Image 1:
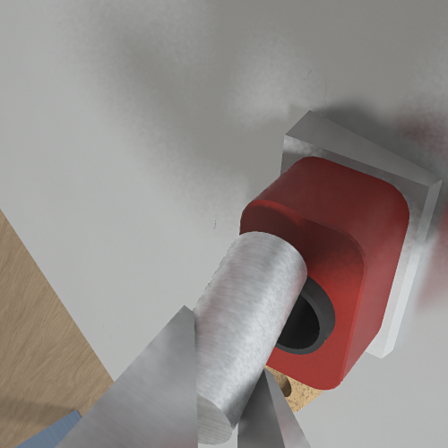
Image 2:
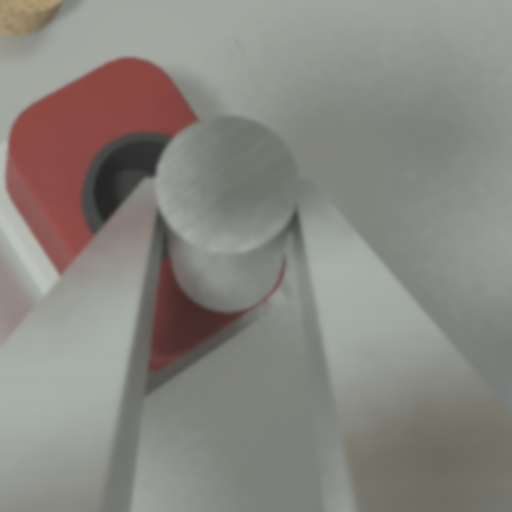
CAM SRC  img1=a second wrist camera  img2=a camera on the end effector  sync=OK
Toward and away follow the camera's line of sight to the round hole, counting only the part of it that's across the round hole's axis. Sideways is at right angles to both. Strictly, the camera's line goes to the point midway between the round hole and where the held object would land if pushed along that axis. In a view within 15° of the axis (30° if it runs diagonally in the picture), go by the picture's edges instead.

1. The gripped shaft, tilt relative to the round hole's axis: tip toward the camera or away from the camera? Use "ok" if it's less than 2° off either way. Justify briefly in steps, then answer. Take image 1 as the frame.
If it were straight, the gripped shaft would be seen about 46° from end-on
It's seen about 49° from end-on
Its tail end leans 49 - 46 = 3° away from the camera, so its tip points toward the camera
So: Toward

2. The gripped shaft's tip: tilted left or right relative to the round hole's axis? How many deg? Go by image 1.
13° left

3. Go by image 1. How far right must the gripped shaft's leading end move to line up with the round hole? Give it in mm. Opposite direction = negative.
12.7

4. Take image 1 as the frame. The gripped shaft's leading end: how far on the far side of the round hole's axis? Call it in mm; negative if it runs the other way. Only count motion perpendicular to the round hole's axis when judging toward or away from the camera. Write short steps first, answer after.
Image 1: tip at [267, 264], round hole at [284, 317]
Image 2: tip at [227, 256], round hole at [148, 192]
Let g be the gap along the axis, d the offset away from image 1's camera, and s the offset to the right in image 1
s ≈ -12.7 mm
In image 1 it looks -7.1 mm out along the axis: 0.74 g + 0.67 d + 0.03 s = -7.1
In image 2 it looks 18.9 mm across the axis (right is positive): -0.59 d - 0.81 s = 18.9
Solving: g = 4.1 mm, d = -14.6 mm
So: -14.6

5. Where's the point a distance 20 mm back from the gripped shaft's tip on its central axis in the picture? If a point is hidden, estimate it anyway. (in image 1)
[237, 321]

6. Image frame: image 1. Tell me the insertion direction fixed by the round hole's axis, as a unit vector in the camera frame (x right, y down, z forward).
[0.55, -0.58, 0.60]

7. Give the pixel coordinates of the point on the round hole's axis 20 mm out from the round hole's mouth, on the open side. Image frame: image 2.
[165, 162]

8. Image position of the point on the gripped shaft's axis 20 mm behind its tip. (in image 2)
[227, 230]

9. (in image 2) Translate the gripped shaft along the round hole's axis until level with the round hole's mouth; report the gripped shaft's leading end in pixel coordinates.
[222, 261]

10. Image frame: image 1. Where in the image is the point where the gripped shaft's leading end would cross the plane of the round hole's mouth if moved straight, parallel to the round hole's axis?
[276, 255]

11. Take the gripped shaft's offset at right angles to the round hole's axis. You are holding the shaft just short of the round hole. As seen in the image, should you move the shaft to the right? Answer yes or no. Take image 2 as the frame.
No

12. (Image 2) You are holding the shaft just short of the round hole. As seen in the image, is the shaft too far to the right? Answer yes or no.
Yes

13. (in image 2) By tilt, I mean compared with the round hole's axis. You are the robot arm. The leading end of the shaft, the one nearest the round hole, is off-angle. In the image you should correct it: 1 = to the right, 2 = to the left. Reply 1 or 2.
2

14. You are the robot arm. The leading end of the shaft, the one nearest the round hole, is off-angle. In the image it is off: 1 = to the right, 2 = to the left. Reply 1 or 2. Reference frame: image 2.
1
